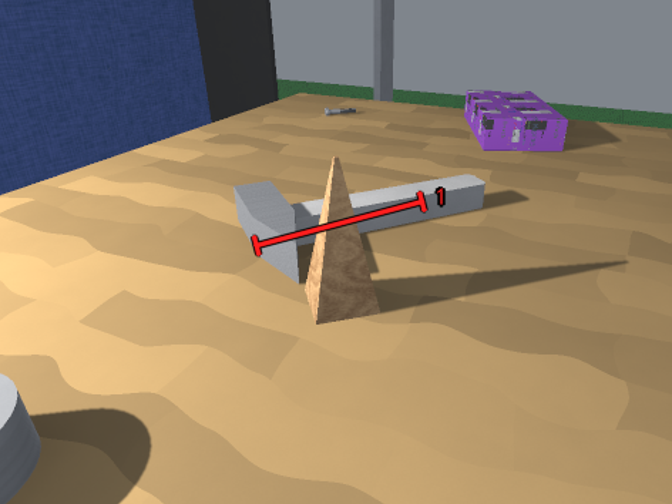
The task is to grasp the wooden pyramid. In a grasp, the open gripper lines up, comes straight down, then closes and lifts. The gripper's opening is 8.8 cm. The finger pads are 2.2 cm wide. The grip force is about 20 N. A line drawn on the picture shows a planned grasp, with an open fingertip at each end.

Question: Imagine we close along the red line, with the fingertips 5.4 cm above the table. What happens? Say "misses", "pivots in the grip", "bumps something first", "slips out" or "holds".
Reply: slips out
